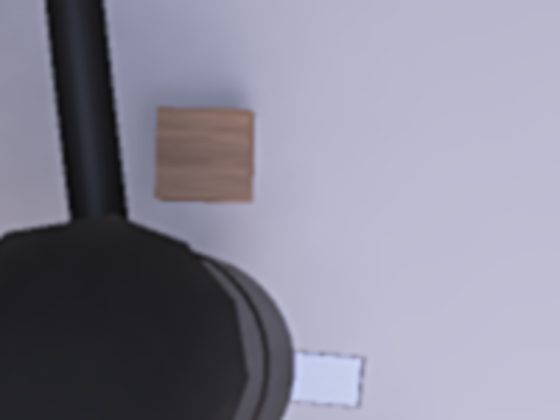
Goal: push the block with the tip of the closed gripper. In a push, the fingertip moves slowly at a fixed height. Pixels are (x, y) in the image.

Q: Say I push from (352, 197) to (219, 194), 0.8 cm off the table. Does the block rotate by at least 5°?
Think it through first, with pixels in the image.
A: In the image, it goes mostly left.
The center of mass is at (205, 155).
The push's line passes below the center of mass.
Pushing left, below the center of mass, turns it clockwise.
Answer: Yes.
